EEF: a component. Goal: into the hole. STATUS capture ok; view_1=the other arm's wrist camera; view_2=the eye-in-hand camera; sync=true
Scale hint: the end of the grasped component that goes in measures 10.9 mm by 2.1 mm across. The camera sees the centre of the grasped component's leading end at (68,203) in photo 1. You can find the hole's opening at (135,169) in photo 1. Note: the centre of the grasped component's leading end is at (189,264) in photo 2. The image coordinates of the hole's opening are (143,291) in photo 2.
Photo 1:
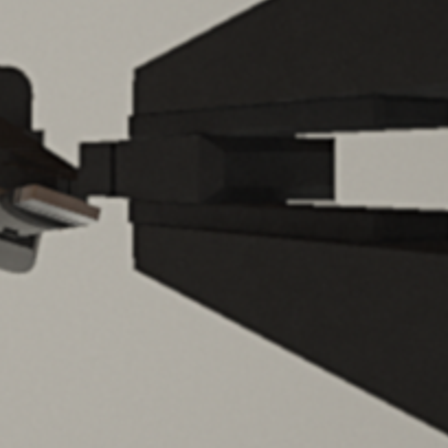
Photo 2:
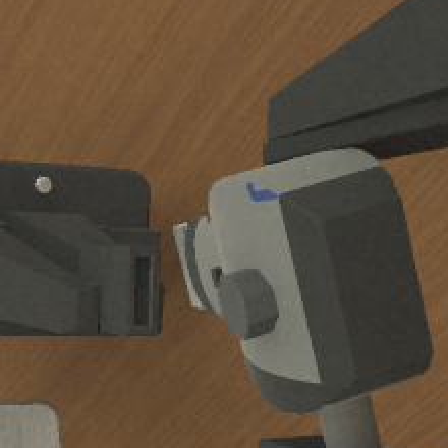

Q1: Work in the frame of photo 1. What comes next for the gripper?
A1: Tilt the component's tail end 7° toward the top of the picture and 2° to the far side, pivoting on its leading end. Roll it 18° clockwise, as seen from its tail end. Shift the component 4.6 mm toward the top of the picture and 4.4 mm to the near side. Then slide it straight in.
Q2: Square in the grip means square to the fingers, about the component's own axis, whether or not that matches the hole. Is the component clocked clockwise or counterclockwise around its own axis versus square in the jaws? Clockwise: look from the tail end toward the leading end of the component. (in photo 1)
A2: Counterclockwise
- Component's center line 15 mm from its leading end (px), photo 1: (20,213)
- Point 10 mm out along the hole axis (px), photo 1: (92,169)
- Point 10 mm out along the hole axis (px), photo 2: (170,293)
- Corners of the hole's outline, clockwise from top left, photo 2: (137,256), (151,256), (149,325), (135,325)
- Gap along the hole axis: 24.9 mm
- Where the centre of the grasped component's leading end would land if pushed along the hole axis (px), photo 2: (117,264)
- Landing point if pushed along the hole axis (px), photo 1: (168,211)
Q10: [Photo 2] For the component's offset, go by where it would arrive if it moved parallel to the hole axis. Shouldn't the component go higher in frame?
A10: No
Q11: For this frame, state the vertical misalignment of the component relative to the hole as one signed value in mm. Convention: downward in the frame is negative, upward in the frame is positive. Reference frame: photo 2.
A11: +4.1 mm
